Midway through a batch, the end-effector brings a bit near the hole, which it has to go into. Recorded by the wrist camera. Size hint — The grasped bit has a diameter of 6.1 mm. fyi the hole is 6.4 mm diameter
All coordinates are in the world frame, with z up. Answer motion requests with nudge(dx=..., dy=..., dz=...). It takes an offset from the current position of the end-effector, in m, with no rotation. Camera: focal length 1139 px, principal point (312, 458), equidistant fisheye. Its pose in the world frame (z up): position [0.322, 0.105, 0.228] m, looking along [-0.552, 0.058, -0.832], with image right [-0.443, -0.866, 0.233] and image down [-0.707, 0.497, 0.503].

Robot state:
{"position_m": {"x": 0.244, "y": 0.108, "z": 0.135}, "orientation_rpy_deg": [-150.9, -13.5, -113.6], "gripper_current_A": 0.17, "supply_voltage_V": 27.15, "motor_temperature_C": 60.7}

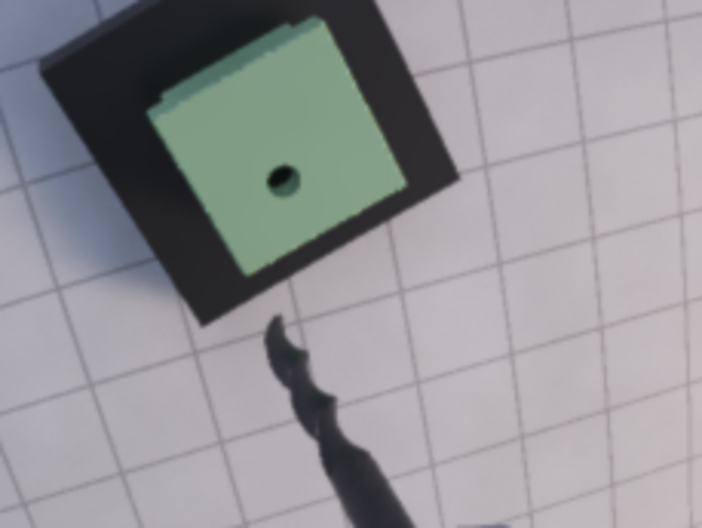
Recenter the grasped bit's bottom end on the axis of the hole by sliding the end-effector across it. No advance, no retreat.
nudge(dx=0.005, dy=-0.014, dz=0.000)
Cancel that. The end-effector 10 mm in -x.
nudge(dx=-0.010, dy=0.000, dz=0.000)
